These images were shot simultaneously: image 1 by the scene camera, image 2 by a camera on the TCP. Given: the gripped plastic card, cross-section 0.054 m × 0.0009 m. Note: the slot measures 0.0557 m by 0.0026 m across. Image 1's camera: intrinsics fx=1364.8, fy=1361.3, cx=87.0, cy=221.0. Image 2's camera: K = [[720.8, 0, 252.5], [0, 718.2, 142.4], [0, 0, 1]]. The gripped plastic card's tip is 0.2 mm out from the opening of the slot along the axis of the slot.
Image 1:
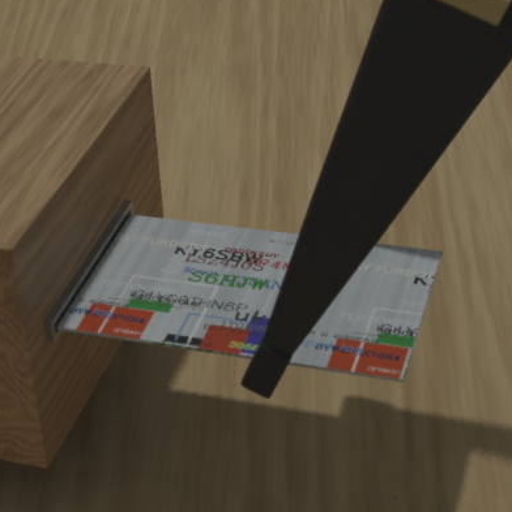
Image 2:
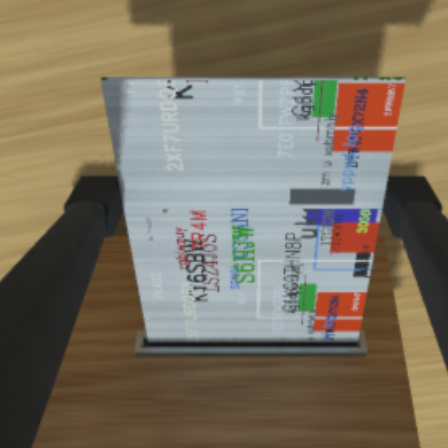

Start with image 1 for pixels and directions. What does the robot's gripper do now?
It's lined up and straight, so slide it straight in.

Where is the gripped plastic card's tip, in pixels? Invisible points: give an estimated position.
(95, 268)

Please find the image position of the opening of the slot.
(95, 267)

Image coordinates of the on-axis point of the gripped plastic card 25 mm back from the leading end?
(185, 280)

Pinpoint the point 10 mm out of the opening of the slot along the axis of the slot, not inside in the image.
(131, 271)

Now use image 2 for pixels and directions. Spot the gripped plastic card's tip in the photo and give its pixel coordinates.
(253, 340)

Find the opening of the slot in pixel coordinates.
(250, 341)

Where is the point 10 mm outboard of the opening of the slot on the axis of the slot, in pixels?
(250, 319)

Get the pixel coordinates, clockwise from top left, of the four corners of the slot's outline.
(143, 337), (358, 337), (359, 346), (142, 346)

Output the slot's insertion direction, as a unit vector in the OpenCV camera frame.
[0.00, 0.73, 0.68]

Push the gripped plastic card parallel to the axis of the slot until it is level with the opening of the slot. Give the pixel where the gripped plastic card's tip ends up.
(253, 341)

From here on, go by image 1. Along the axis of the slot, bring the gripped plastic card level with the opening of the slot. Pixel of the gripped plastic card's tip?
(95, 268)
